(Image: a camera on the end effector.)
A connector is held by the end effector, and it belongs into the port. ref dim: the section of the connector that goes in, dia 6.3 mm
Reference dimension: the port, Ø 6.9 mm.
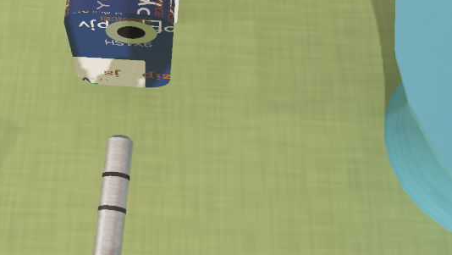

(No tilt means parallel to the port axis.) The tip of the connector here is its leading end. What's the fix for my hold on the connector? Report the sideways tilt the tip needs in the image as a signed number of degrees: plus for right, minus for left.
-2°
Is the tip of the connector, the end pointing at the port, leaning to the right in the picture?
Yes
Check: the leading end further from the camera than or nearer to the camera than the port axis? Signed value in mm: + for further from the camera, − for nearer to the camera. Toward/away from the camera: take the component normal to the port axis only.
6
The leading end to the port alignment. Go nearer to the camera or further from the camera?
Nearer
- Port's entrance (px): (131, 32)
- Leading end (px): (120, 137)
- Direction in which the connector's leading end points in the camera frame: [0.11, -0.89, 0.45]
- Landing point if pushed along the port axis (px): (128, 42)
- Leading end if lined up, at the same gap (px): (123, 130)
